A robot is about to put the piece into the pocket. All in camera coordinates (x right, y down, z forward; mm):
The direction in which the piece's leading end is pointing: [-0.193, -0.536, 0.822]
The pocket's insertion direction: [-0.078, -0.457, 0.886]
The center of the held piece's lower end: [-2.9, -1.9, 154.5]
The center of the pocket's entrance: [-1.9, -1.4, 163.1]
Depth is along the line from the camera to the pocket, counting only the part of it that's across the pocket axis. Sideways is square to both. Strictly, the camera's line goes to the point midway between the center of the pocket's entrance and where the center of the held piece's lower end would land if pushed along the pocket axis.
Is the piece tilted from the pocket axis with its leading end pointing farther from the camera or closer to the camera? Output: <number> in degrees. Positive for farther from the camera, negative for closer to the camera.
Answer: -6.5
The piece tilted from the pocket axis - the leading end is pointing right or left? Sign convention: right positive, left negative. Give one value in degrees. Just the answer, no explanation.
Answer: -5.9
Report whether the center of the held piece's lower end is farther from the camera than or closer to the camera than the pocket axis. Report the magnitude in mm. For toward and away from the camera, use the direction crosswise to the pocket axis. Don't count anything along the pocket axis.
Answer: Closer, 4.5 mm
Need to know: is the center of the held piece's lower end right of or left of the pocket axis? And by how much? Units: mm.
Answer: Left, 1.0 mm
